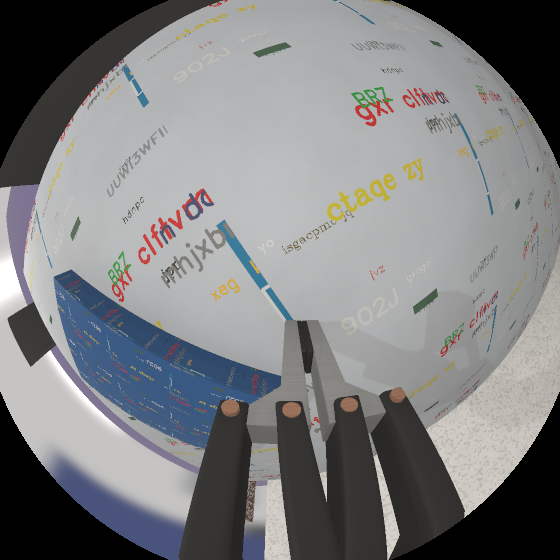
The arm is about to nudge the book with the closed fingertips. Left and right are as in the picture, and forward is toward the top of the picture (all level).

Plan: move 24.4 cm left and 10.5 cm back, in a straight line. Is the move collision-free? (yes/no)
no
